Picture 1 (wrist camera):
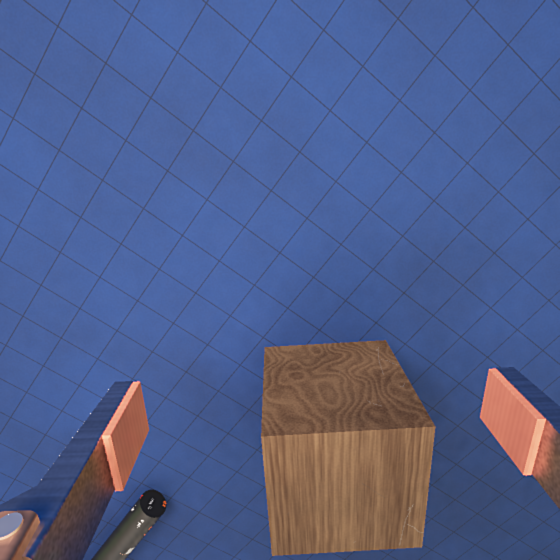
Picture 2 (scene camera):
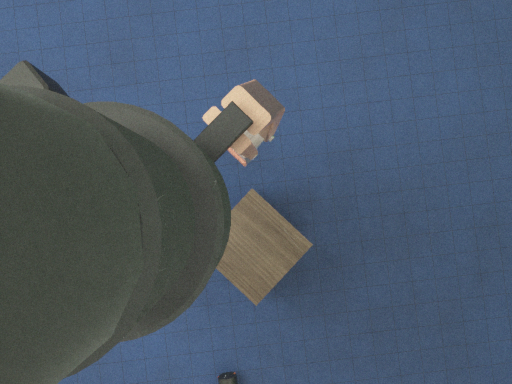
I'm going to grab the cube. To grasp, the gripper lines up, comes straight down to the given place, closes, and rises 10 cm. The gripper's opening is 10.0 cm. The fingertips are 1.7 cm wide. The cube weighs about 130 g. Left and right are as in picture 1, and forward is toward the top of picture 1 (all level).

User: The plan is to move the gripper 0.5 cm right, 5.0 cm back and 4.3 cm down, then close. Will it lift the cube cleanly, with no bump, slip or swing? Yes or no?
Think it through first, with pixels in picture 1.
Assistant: Open fingertips: (200, 434) and (422, 426)
Their height above the table: 3.0 cm
Way in: clear.
The fingers overlap it by 3.1 cm from their tips.
Width at the pads: 6.0 cm
Once gripped, the pads press on it head-on.
Weight: about 130 g
Center of mass: (334, 436), 0.4 cm horizontally from the middle of where it's gripped
The pads can hold that.
Answer: Yes

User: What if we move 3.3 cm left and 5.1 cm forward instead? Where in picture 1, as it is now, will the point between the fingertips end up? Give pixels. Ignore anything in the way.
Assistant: (188, 230)

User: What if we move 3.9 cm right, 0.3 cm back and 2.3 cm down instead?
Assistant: (417, 362)

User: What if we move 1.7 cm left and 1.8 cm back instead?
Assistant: (259, 448)

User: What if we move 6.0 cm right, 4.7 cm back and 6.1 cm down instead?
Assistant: (419, 396)
